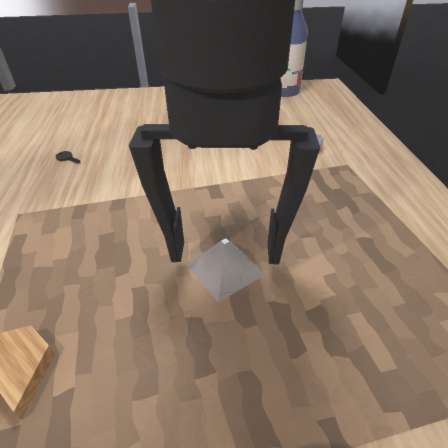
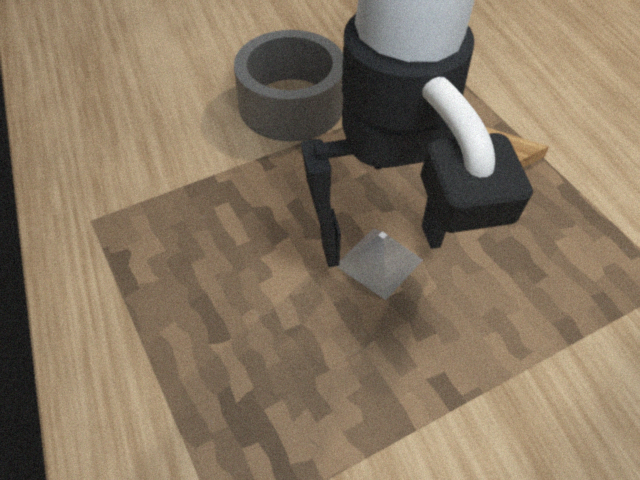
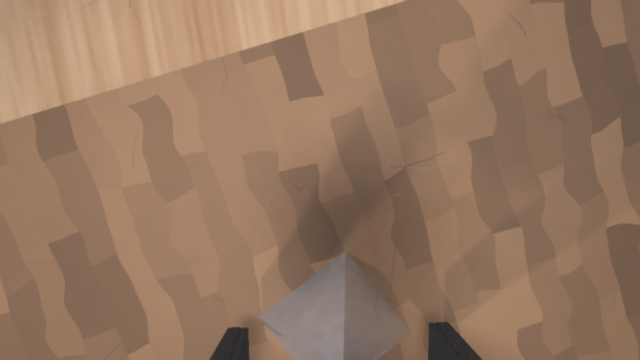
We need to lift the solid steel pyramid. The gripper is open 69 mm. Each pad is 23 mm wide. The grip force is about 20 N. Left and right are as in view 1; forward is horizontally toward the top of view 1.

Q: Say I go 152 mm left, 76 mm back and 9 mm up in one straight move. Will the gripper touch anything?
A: Yes.
